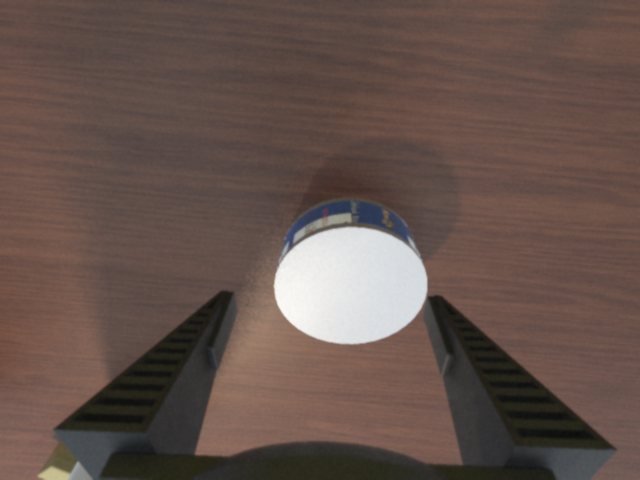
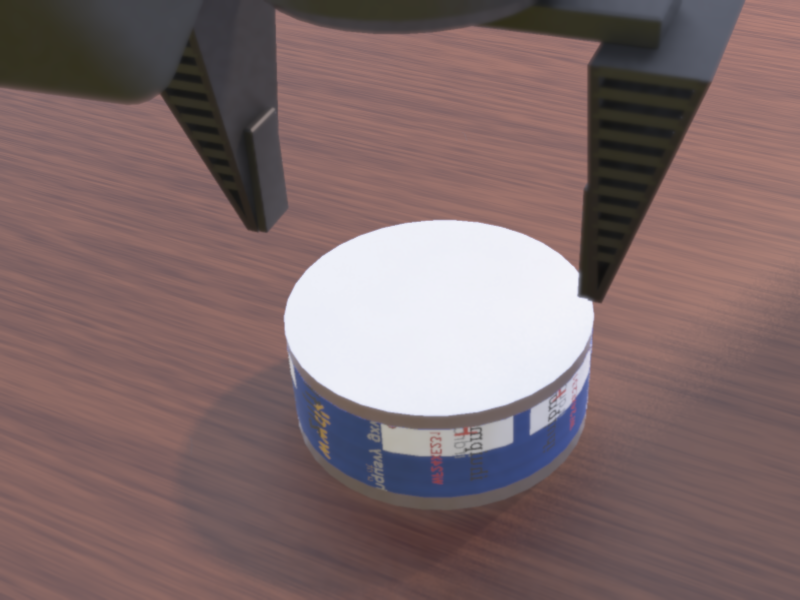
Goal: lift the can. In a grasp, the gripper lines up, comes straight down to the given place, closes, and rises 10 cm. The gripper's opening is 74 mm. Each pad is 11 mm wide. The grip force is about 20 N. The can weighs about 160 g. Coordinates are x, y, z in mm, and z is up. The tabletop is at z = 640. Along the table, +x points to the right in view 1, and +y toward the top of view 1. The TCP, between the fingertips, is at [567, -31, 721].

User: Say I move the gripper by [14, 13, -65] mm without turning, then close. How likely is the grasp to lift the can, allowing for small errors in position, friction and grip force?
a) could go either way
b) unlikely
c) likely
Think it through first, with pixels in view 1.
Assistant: Open fingertips: [288, 200] and [427, 201]
Their height above the table: 15 mm
Way in: clear.
The fingers overlap it by 20 mm from their tips.
They only catch its edge, so the first finger pushes it aside.
Answer: b
